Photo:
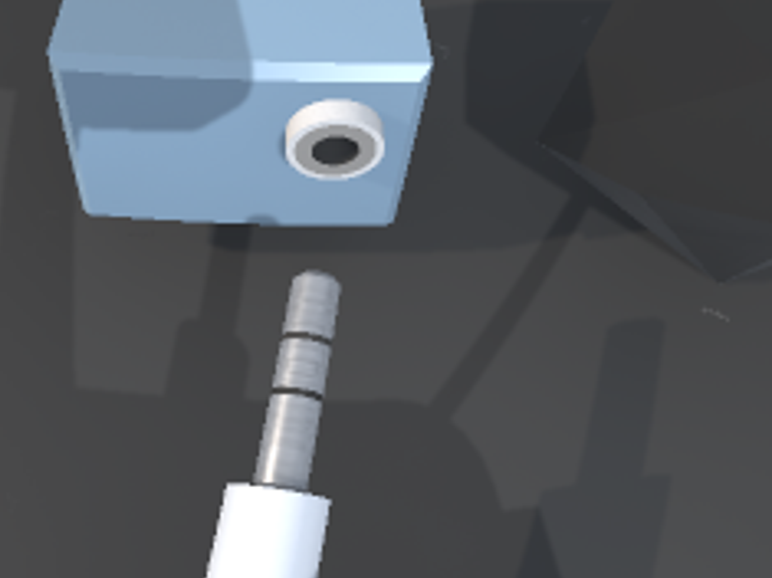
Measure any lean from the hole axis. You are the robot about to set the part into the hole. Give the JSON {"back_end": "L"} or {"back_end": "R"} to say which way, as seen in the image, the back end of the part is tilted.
{"back_end": "L"}
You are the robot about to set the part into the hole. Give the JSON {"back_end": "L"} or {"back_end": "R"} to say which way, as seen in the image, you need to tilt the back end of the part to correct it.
{"back_end": "R"}
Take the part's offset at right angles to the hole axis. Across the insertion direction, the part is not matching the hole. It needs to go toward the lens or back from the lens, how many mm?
Toward the lens, 3 mm.
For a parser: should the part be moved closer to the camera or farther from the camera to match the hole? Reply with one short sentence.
It should be moved closer to the camera.
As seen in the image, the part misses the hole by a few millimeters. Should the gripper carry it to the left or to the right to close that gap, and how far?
To the right, 3 mm
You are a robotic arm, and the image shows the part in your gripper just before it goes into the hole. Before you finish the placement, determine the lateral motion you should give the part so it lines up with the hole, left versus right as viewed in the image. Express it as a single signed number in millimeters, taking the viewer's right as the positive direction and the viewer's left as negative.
+3 mm
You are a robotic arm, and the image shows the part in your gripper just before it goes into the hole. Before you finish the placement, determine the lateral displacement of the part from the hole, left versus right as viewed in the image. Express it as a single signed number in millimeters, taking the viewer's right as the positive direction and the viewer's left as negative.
-3 mm
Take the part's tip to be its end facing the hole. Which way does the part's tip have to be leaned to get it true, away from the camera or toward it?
Away
